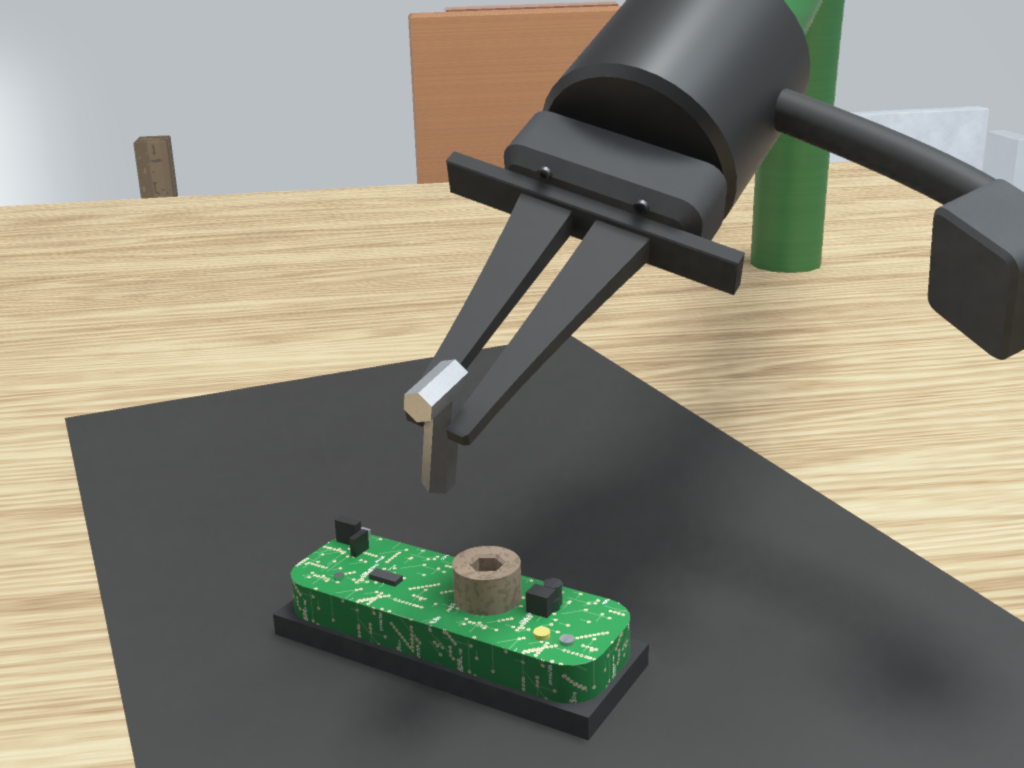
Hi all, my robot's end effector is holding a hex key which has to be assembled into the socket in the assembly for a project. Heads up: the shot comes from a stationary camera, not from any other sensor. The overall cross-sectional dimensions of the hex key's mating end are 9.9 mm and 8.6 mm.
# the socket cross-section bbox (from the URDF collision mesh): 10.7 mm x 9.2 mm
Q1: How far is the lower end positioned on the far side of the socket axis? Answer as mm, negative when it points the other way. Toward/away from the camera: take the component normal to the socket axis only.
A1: -18.0

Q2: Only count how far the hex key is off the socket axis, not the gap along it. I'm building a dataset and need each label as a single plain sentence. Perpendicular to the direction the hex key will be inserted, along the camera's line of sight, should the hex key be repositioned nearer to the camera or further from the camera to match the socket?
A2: It should be repositioned further from the camera.

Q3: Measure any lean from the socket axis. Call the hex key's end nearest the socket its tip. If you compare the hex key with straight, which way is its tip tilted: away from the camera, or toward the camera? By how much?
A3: Away from the camera, 17 degrees

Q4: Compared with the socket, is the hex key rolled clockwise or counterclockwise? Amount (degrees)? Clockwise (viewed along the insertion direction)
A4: counterclockwise, 1°

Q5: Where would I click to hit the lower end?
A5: (438, 484)

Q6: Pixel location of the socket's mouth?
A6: (486, 562)

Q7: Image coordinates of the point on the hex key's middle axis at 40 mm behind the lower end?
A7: (444, 377)

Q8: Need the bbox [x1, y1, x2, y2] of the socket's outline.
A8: [470, 555, 502, 569]

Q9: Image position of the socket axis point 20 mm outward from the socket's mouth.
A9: (484, 506)

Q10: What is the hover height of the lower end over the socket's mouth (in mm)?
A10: 37.0 mm

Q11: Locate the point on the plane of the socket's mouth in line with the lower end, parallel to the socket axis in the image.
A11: (443, 594)
